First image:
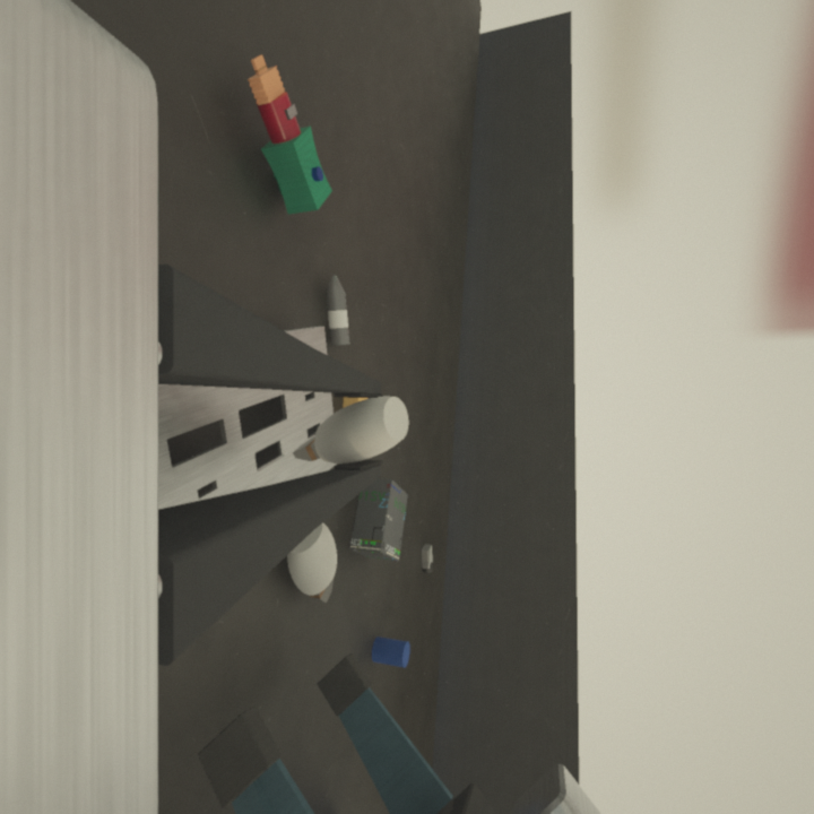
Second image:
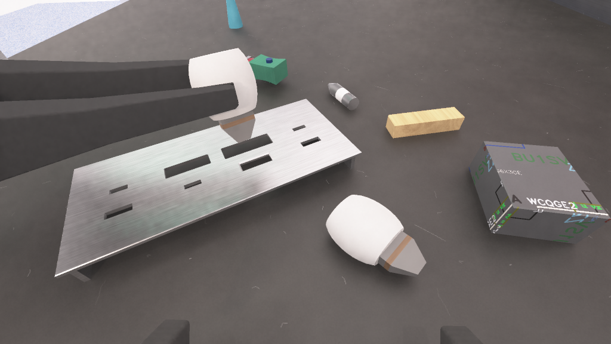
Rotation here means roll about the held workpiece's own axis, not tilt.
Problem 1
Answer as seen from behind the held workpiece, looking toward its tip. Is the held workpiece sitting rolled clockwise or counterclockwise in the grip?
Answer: counterclockwise

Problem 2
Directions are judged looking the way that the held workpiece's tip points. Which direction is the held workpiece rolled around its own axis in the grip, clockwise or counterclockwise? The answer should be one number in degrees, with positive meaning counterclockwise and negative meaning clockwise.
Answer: +20.8
